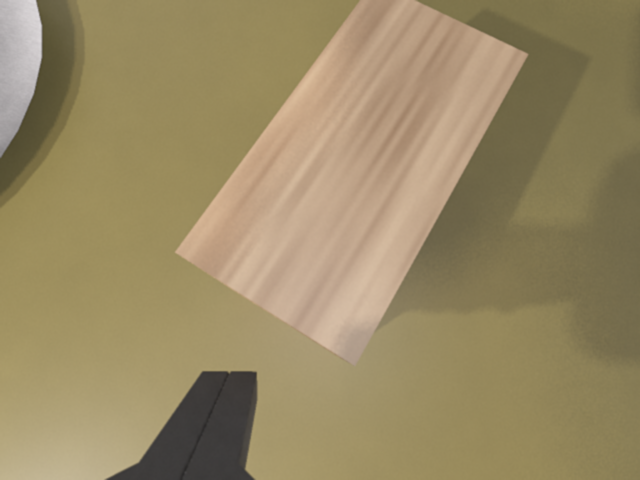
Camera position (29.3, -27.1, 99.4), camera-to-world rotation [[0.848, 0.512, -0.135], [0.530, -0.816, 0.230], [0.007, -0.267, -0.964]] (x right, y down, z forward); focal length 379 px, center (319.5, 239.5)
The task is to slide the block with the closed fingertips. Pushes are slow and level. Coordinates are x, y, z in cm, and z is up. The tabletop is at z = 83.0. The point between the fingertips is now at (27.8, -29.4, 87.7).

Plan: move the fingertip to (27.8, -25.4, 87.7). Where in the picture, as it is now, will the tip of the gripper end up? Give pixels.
(304, 269)

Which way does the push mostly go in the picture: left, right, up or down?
up

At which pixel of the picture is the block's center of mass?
(354, 193)

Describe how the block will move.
It slides along with almost no turn.

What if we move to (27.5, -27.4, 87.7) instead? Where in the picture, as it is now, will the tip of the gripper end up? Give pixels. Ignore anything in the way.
(261, 321)

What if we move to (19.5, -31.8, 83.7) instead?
(51, 313)
